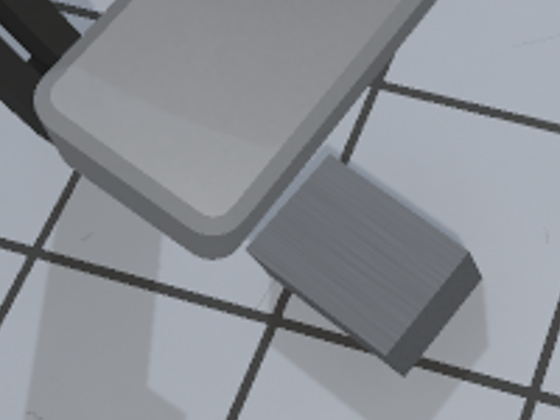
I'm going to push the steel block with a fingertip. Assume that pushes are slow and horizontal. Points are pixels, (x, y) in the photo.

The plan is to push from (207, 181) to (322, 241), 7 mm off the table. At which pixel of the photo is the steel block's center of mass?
(366, 264)

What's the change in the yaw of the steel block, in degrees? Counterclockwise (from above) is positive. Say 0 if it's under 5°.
0
